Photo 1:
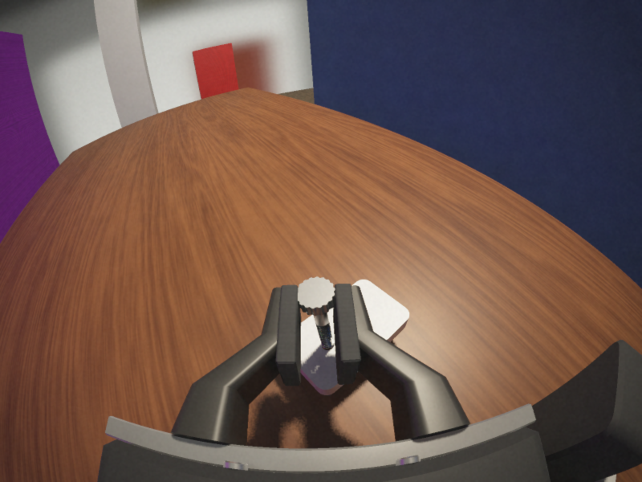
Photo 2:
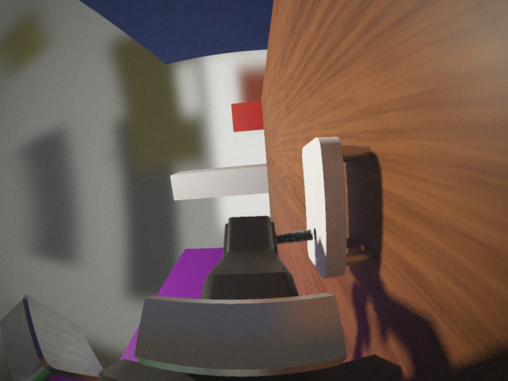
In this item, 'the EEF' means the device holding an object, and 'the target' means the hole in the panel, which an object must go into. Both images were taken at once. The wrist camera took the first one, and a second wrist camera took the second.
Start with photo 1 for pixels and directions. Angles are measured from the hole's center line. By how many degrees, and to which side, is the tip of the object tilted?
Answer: 4° to the right
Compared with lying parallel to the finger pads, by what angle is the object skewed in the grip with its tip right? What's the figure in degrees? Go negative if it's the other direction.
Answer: +7
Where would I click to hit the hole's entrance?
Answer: (327, 344)
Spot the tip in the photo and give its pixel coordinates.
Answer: (327, 343)
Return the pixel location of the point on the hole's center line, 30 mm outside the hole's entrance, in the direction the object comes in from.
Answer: (323, 301)
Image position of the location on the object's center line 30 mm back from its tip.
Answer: (316, 299)
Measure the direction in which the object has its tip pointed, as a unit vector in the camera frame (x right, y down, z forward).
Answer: [0.13, 0.75, 0.65]
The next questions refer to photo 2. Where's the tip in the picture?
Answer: (311, 234)
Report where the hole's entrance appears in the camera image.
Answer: (315, 234)
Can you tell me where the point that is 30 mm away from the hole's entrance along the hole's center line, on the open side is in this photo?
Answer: (241, 240)
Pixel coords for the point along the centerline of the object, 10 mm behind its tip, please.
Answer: (287, 238)
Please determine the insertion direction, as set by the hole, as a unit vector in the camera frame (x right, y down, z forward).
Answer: [1.00, -0.08, -0.03]
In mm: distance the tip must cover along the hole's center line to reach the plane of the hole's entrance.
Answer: 1.4 mm
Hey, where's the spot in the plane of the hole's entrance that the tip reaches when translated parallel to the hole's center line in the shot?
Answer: (315, 234)
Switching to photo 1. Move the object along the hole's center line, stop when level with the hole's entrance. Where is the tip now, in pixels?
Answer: (327, 344)
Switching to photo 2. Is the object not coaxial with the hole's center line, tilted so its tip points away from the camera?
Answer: no
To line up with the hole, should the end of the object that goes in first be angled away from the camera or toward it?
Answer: away
